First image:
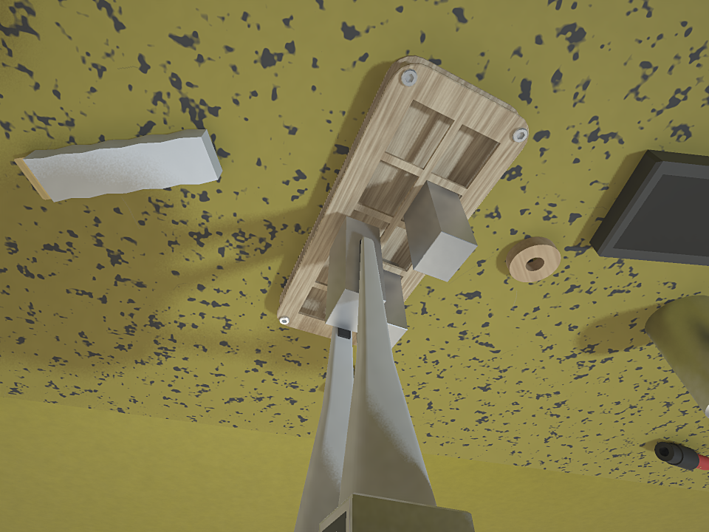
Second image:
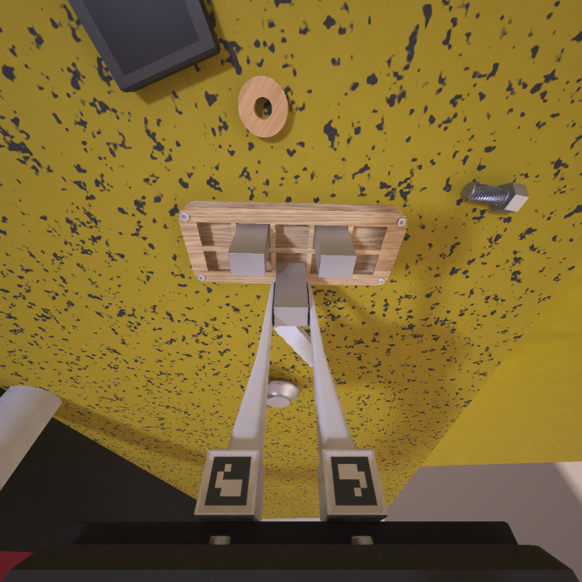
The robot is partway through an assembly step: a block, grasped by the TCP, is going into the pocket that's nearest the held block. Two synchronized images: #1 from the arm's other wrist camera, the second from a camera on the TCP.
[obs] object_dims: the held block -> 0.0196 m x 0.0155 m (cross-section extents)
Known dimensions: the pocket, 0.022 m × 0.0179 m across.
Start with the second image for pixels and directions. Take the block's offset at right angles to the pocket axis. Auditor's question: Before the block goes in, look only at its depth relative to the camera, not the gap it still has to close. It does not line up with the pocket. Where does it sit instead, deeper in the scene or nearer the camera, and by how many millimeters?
Deeper in the scene, 3.9 mm
